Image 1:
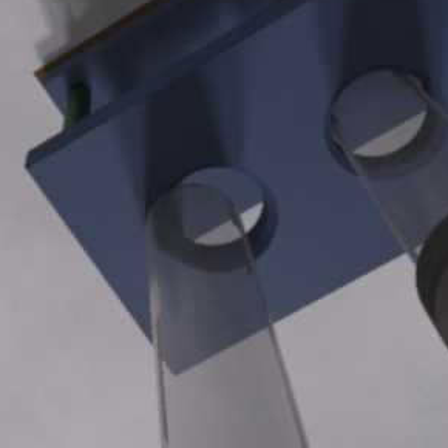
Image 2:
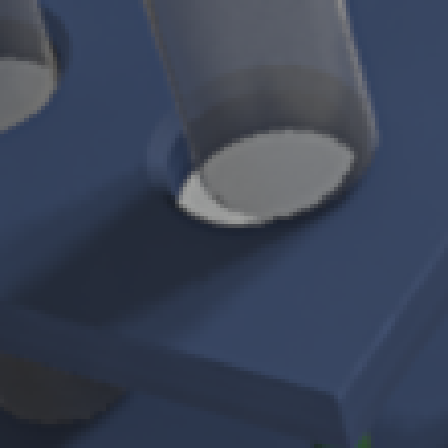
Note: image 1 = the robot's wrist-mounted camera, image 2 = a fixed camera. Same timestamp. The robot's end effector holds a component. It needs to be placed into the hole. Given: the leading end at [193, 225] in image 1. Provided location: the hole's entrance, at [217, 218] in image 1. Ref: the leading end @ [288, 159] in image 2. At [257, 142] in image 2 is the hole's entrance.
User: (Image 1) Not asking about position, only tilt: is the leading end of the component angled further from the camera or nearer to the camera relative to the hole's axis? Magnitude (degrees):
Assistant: further, 1°
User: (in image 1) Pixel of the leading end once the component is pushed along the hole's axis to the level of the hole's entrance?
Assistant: [193, 224]
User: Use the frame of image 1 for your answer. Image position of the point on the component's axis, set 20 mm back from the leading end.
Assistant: [205, 293]
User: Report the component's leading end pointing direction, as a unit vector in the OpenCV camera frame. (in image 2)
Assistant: [0.18, 0.56, 0.81]
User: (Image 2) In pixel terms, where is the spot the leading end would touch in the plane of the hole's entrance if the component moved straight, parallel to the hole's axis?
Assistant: [289, 161]
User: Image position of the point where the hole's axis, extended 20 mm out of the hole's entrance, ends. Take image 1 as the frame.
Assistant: [233, 288]
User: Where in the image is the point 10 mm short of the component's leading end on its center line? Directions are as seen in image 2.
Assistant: [263, 71]
